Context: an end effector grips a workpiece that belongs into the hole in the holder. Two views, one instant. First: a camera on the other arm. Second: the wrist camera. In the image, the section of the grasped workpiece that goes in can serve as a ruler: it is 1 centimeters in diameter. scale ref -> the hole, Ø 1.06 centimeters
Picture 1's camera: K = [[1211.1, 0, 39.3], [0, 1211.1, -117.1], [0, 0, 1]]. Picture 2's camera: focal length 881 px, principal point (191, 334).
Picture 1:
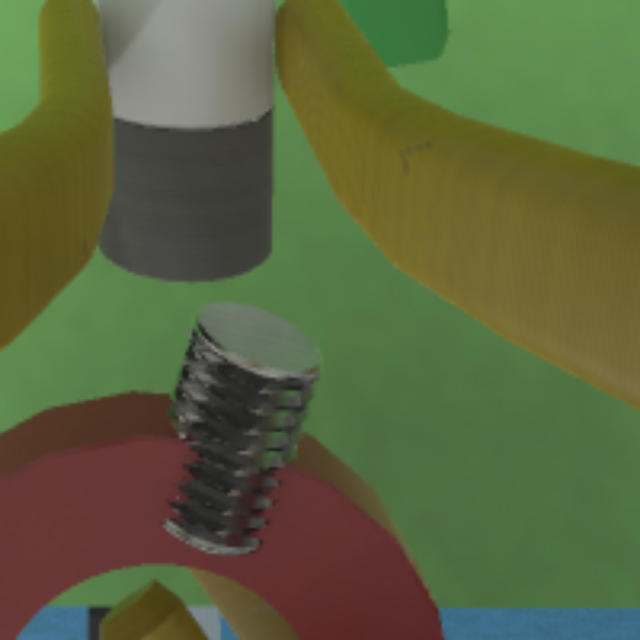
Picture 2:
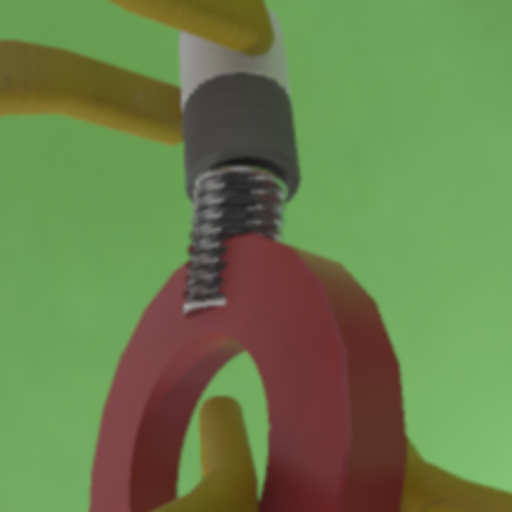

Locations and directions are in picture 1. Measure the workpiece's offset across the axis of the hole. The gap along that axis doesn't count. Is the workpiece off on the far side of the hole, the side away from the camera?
No

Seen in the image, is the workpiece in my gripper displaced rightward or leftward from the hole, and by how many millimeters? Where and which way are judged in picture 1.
Rightward, 6 mm

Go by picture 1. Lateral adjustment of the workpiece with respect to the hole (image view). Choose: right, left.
Left

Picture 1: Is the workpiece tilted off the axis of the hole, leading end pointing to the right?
yes
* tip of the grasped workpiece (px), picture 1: (259, 335)
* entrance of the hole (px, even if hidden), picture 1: (183, 246)
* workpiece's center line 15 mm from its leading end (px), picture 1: (203, 517)
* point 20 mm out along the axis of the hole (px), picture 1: (183, 491)
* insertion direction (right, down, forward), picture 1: [-0.01, -0.99, -0.12]
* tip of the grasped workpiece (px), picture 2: (240, 185)
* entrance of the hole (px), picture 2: (243, 187)
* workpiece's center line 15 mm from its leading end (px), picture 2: (229, 322)
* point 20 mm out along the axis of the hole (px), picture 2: (255, 340)
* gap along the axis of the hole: 5 mm
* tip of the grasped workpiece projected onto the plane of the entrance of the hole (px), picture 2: (237, 149)
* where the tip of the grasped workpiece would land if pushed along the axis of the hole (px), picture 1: (259, 269)
